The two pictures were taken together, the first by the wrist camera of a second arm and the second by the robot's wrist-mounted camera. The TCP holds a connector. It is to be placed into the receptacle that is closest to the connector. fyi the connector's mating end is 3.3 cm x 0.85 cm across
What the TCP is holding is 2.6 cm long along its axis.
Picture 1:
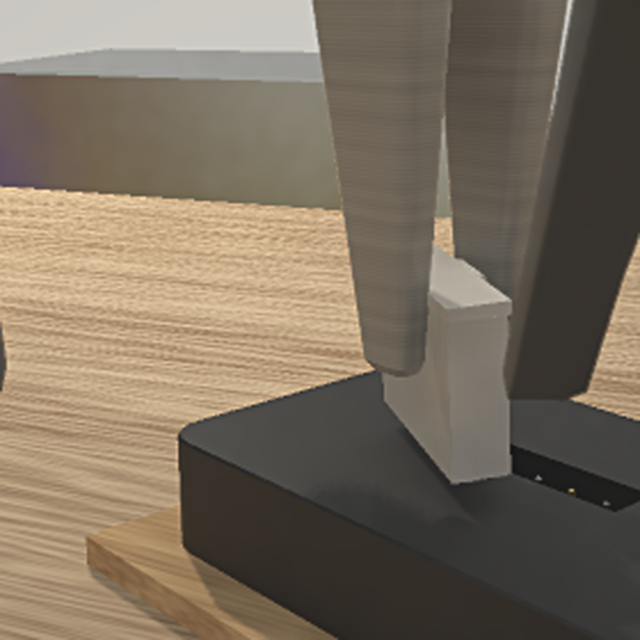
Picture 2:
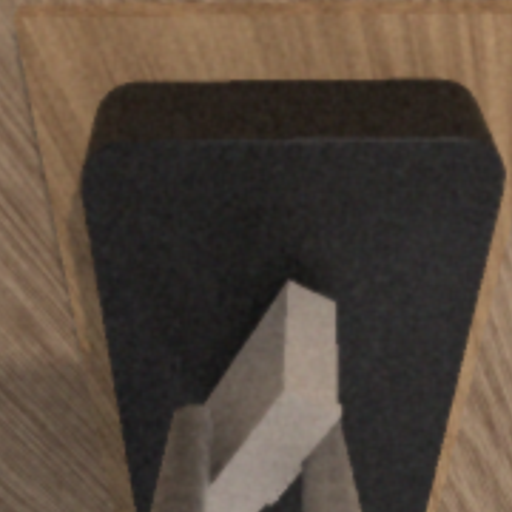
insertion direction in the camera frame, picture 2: [-0.02, -0.74, 0.67]
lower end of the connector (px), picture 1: (442, 436)
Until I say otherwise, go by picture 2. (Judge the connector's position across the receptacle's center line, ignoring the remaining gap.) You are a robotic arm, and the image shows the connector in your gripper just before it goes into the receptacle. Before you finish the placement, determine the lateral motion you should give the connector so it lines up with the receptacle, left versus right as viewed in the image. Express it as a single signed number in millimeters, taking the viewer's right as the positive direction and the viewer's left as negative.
+6 mm
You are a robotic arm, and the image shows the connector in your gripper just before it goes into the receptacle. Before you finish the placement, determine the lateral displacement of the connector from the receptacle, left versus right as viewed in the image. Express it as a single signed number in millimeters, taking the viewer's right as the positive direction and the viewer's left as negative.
-6 mm
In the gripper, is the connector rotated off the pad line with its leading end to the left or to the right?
right
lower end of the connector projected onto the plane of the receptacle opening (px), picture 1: (442, 455)
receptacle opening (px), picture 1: (539, 468)
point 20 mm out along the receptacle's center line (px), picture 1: (546, 338)
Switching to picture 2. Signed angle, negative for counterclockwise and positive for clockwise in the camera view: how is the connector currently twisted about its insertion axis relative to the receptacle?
28°
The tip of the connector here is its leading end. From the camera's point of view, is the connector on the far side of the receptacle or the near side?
The near side
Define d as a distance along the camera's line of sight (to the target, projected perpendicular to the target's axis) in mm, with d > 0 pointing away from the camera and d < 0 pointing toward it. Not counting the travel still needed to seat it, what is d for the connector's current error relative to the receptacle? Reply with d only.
-14
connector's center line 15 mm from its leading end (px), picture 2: (257, 423)
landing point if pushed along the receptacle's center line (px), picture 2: (262, 348)
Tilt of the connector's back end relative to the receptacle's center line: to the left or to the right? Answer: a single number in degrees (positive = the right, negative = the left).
-4
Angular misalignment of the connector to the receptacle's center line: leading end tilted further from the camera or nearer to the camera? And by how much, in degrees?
1° further
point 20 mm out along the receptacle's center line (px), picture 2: (306, 486)
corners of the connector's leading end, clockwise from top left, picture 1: (384, 402), (434, 394), (510, 476), (452, 485)
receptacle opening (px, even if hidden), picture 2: (299, 403)
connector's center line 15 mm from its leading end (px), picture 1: (439, 343)
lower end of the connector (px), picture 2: (262, 360)
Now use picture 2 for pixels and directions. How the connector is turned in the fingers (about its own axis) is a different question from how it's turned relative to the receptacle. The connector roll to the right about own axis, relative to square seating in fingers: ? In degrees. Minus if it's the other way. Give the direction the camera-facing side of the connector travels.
28
